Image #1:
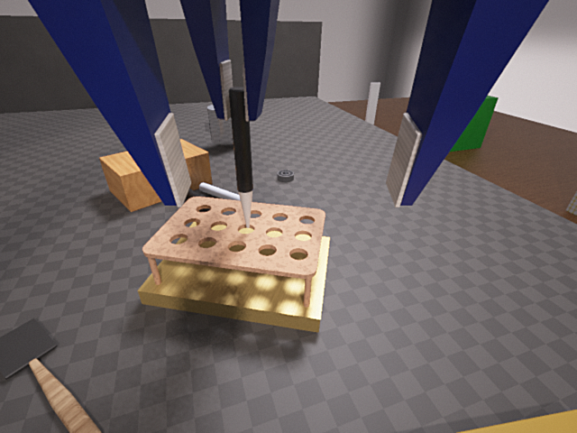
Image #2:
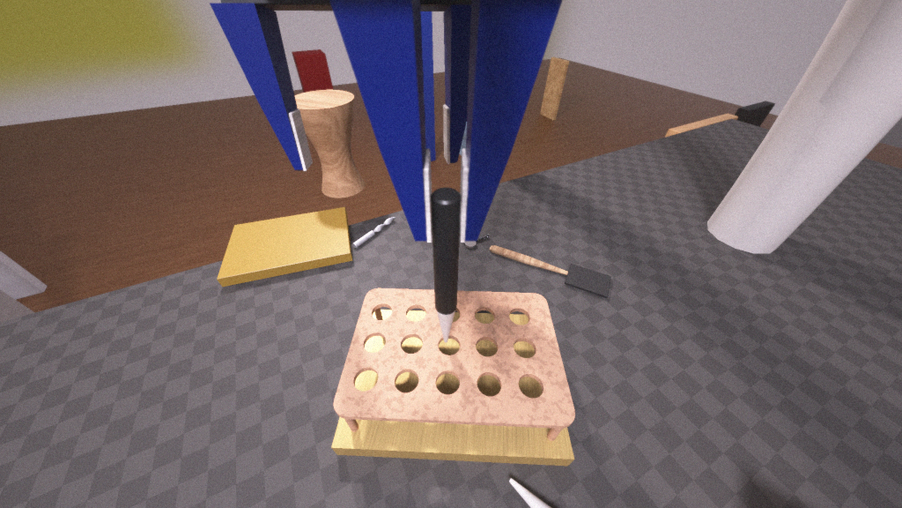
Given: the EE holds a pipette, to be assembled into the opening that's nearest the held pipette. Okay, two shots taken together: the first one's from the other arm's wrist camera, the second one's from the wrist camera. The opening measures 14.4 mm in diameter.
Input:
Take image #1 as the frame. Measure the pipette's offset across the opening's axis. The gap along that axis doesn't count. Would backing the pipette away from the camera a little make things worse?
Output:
No
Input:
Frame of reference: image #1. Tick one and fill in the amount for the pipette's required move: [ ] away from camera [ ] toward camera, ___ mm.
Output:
Away from camera, 1.9 mm
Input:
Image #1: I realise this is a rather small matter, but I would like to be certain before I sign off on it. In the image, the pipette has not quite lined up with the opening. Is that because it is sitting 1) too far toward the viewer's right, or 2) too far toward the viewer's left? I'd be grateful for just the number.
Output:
1
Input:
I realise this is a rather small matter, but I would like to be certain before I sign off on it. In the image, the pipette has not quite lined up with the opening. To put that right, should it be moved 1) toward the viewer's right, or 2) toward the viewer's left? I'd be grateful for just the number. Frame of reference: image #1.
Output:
2
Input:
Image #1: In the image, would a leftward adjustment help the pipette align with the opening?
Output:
Yes
